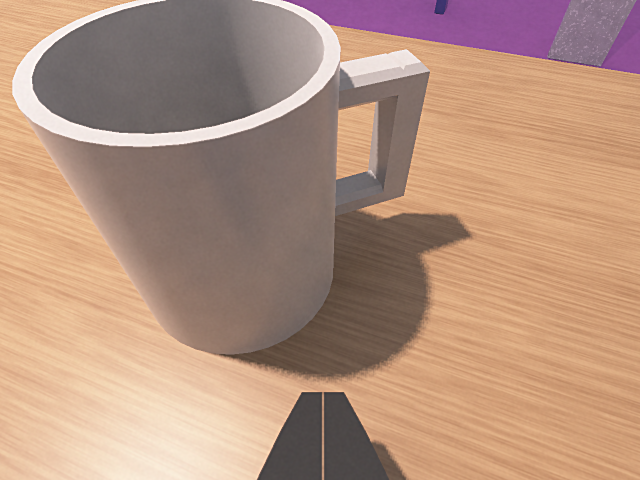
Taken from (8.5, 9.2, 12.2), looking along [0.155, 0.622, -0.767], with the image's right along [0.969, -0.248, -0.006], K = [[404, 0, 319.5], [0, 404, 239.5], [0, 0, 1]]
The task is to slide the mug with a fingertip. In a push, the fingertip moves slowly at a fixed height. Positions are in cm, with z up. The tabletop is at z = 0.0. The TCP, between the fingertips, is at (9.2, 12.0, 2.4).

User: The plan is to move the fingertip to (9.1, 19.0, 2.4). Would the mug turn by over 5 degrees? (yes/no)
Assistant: yes

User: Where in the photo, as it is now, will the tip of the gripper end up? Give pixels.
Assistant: (266, 206)

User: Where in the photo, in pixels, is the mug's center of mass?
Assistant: (244, 194)
